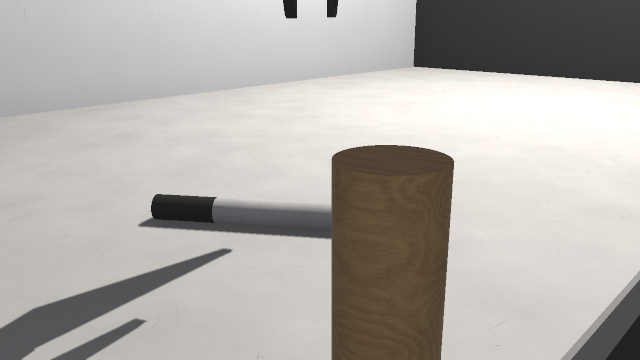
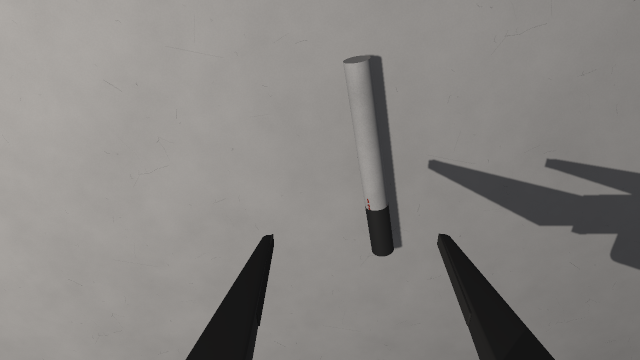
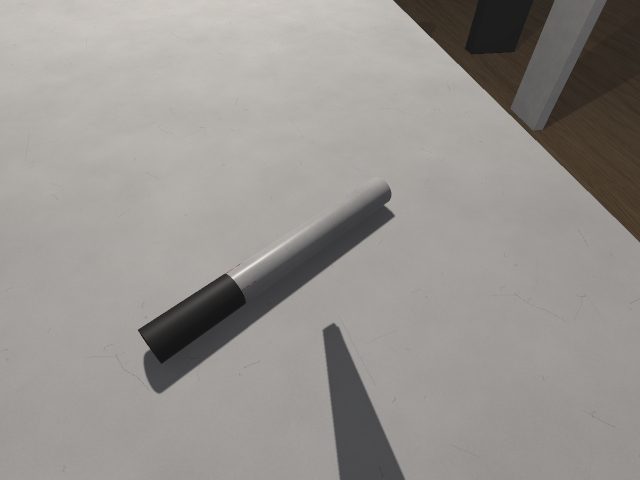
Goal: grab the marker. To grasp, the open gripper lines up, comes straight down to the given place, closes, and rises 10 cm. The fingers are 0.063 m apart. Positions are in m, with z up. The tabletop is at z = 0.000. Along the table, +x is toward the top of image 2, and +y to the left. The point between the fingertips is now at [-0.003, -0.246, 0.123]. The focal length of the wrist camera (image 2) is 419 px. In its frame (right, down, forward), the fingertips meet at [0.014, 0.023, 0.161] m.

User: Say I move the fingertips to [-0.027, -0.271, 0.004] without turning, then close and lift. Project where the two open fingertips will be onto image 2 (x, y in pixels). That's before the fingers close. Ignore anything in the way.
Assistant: [333, 160] and [429, 159]

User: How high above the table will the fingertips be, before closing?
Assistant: 0.004 m

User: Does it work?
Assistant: Yes
